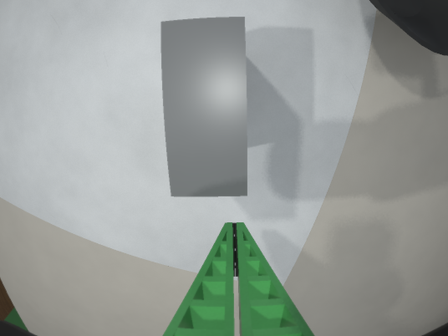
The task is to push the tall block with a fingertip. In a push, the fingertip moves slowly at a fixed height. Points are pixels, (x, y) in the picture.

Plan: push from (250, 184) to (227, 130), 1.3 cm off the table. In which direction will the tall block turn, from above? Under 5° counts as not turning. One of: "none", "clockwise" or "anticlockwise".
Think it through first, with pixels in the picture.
In the picture, it goes mostly up.
The center of mass is at (211, 103). Projected to the push's height, it's at (214, 100).
The push's line passes through the center of mass.
Pushing up, through the center of mass, slides it with almost no turn.
Answer: none
